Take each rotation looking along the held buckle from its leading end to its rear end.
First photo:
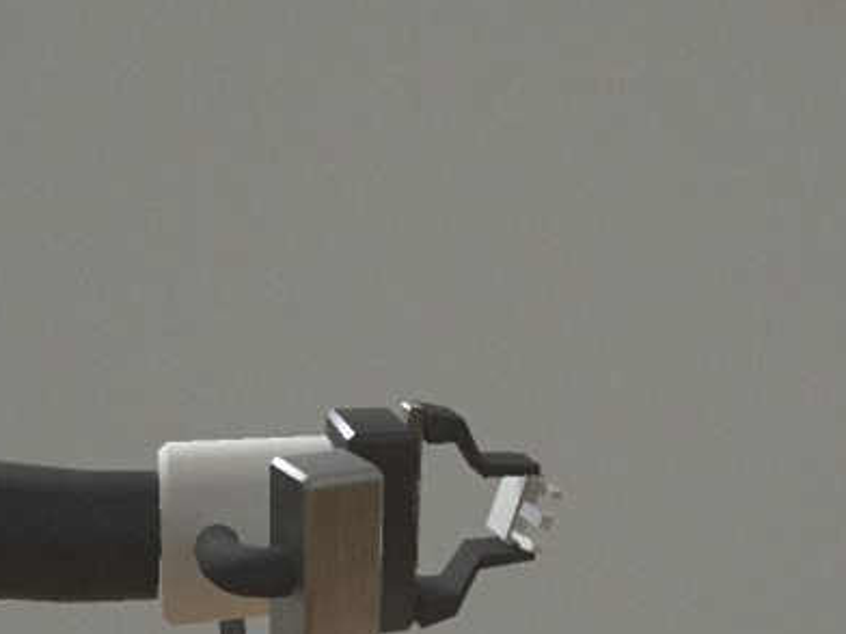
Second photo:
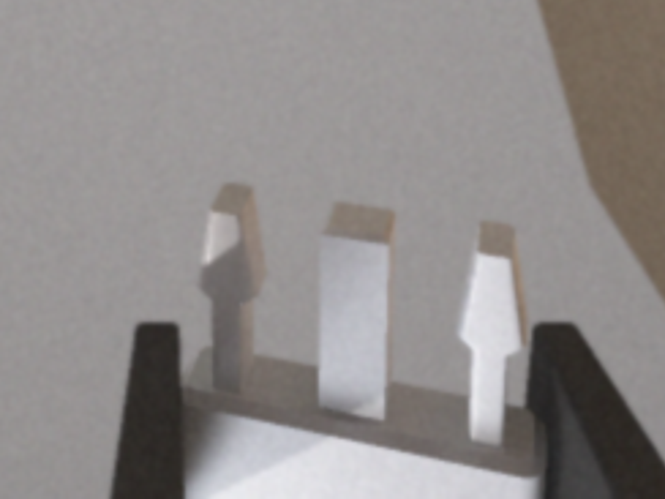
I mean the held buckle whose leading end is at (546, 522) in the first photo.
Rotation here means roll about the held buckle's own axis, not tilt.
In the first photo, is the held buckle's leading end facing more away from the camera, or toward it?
Toward

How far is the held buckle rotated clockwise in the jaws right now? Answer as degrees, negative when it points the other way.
18.6
